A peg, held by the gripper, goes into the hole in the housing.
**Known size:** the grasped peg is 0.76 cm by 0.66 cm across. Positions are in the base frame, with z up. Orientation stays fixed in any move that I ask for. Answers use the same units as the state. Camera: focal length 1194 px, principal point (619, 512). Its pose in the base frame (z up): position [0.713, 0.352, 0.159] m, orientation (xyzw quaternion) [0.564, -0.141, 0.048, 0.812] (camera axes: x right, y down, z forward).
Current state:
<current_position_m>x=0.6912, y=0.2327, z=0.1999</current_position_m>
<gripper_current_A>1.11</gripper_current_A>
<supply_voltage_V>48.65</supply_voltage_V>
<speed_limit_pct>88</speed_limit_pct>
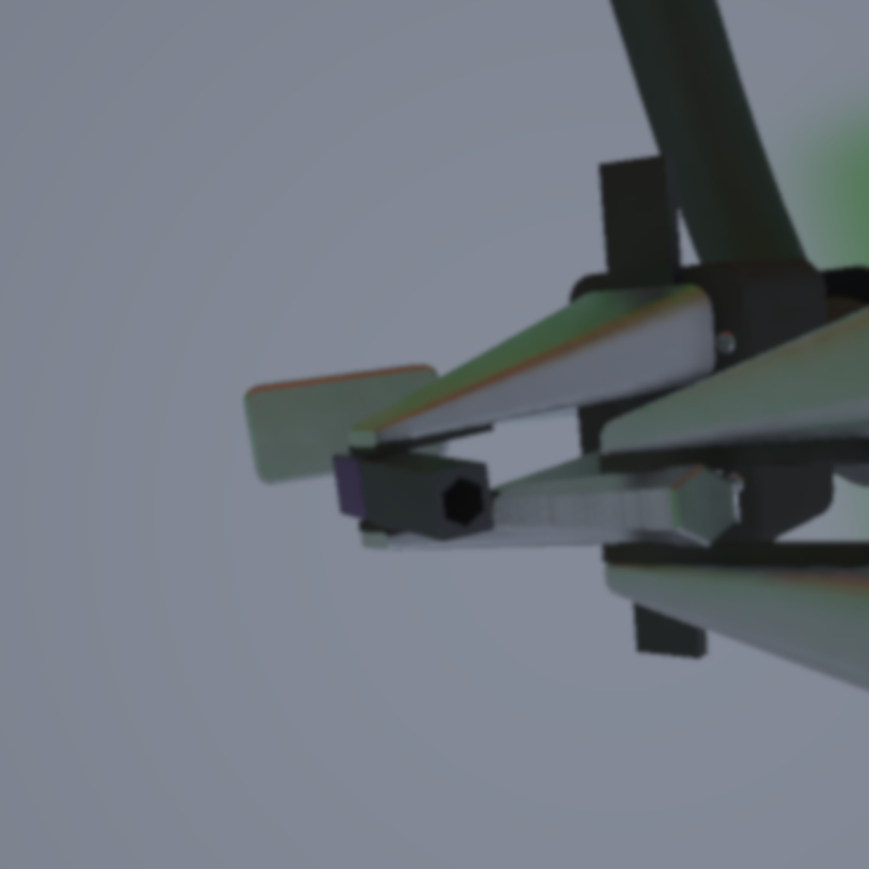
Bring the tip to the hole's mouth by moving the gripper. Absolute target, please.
x=0.6802, y=0.2212, z=0.2000
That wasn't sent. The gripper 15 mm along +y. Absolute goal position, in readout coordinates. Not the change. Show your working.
Now at x=0.6912, y=0.2327, z=0.1999
Move by x=0.0000, y=0.0150, z=0.0000
x: 0.6912 + 0.0000 = 0.6912
y: 0.2327 + 0.0150 = 0.2477
z: 0.1999 + 0.0000 = 0.1999
So: x=0.6912, y=0.2477, z=0.1999
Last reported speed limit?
88%
